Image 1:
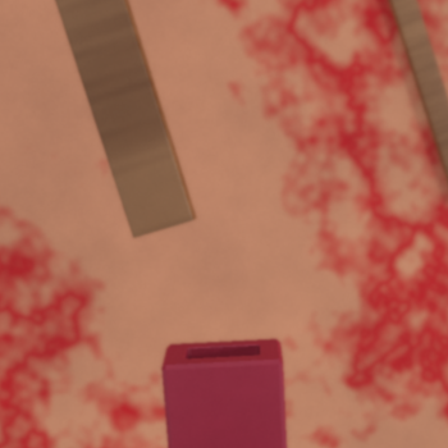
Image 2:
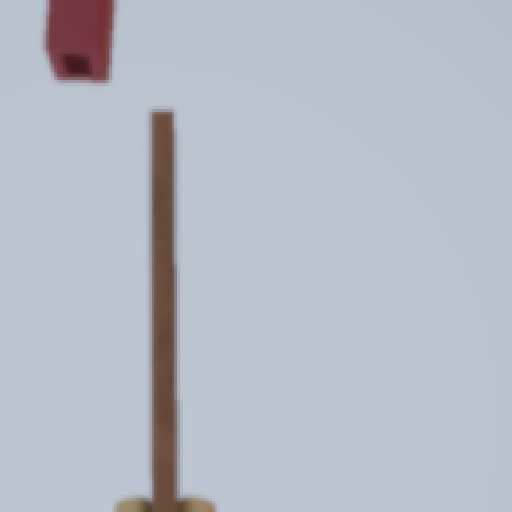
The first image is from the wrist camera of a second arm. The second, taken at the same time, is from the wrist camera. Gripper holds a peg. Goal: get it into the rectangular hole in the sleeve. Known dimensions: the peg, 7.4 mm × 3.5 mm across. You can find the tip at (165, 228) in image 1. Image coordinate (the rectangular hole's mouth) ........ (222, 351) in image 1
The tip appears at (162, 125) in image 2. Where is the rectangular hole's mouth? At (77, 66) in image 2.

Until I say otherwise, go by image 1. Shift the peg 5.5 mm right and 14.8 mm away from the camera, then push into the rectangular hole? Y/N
No. That move goes the wrong way. Tilt the peg's back end 14° right and 6° toward the camera, pivoting on its tip. Roll it 4° counterclockwise, as seen from its back end. Shift the peg 5.5 mm right and 14.8 mm toward the camera. Then push it straight in.

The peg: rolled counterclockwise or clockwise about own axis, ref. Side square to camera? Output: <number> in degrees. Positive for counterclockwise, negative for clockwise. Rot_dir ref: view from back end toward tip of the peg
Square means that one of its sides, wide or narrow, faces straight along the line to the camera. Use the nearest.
-10
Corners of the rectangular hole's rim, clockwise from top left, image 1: (186, 347), (259, 344), (260, 354), (184, 358)
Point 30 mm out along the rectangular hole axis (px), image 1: (204, 60)
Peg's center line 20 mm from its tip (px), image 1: (110, 57)
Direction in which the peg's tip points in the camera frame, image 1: [0.28, 0.94, 0.21]
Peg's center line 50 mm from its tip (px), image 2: (164, 443)
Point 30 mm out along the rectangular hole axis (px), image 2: (60, 255)
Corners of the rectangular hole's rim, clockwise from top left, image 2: (60, 54), (87, 55), (93, 77), (67, 76)
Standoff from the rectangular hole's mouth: 11.2 mm
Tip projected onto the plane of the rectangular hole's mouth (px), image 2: (168, 52)
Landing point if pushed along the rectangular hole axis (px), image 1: (172, 320)
